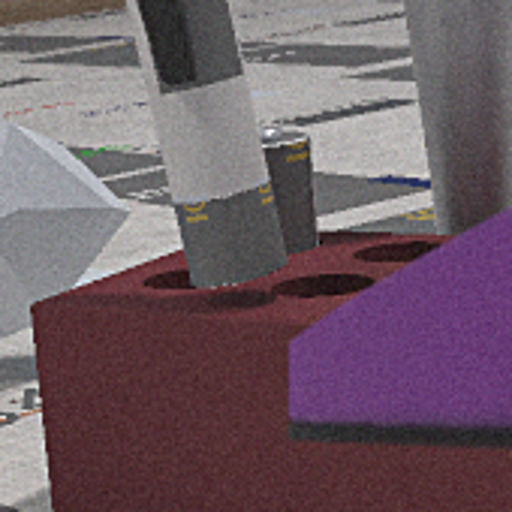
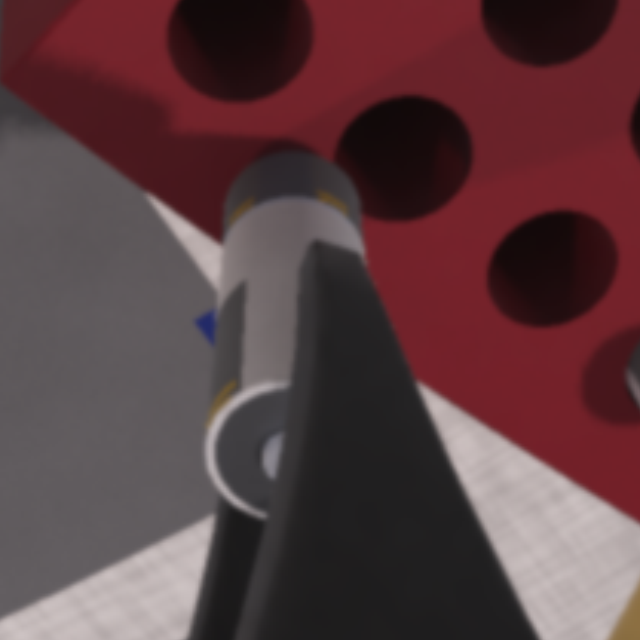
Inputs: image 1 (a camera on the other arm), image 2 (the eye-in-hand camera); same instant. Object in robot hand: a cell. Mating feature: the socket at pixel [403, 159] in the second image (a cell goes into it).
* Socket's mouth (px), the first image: (323, 285)
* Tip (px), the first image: (240, 275)
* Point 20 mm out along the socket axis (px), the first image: (313, 151)
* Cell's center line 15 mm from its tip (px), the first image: (217, 174)
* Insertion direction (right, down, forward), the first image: [0.10, 0.97, 0.24]
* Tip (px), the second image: (292, 211)
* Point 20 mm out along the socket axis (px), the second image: (442, 243)
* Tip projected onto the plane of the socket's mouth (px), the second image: (287, 196)
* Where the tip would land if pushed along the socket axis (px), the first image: (242, 299)
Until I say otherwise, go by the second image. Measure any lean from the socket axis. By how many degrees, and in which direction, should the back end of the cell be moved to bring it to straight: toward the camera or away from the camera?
5°, away from the camera
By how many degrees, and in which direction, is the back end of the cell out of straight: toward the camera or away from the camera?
5°, toward the camera
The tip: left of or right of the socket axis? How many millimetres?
13.1 mm left
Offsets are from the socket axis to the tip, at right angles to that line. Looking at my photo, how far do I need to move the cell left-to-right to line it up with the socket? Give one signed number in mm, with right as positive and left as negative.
+13.1 mm
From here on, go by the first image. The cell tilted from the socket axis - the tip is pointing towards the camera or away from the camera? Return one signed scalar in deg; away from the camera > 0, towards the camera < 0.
-2
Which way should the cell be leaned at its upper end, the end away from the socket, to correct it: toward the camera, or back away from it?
Toward the camera
